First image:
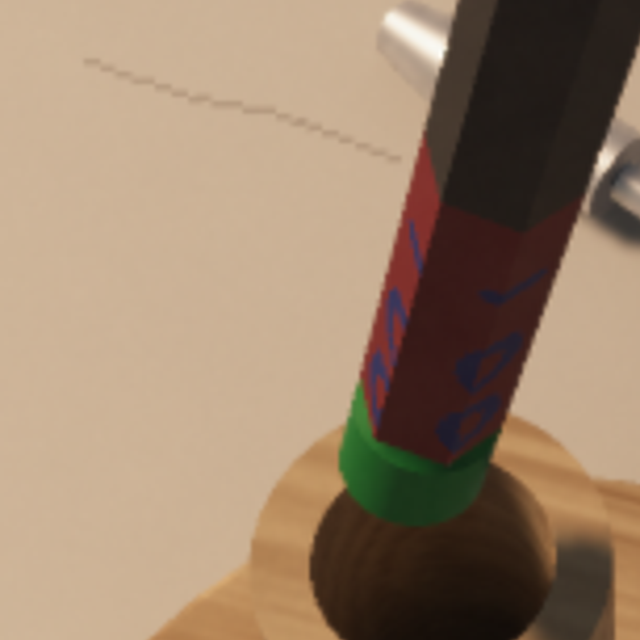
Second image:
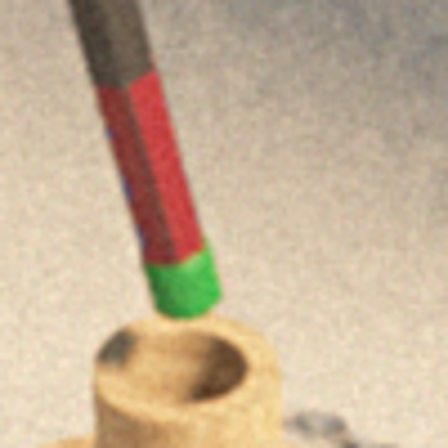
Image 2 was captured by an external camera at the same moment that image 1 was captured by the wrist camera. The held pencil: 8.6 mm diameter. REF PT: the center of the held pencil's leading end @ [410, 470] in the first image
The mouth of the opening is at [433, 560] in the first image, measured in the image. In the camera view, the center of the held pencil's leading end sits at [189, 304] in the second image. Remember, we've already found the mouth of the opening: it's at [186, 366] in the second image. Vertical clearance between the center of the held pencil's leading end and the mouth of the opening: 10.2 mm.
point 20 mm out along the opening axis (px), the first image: [411, 431]
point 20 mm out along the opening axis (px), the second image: [183, 225]
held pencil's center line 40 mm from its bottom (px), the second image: [109, 23]
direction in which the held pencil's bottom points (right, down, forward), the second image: [0.25, 0.84, 0.48]
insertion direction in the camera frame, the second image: [0.04, 0.89, 0.46]
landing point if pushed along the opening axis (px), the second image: [191, 376]
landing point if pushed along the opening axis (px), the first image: [421, 533]
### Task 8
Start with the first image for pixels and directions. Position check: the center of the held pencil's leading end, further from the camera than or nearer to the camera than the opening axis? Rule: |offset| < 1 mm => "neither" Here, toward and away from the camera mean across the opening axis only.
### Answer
further
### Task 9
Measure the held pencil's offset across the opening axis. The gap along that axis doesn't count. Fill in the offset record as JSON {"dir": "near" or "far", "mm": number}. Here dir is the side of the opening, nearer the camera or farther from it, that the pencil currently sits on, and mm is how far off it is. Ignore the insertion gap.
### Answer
{"dir": "far", "mm": 1.9}
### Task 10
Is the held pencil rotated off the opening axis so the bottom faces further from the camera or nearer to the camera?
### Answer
nearer
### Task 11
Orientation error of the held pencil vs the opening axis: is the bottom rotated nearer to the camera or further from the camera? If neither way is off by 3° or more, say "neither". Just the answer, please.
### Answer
neither
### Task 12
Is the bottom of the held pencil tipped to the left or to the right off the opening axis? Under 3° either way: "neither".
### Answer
left
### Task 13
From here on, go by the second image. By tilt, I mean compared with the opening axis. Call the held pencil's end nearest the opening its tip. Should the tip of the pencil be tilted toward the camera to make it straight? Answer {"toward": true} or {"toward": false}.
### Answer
{"toward": true}
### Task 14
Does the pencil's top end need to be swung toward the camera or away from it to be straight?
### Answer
The top end needs to be swung away from the camera.
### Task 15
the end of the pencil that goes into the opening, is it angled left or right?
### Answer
right
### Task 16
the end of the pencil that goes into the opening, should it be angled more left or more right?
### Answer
left
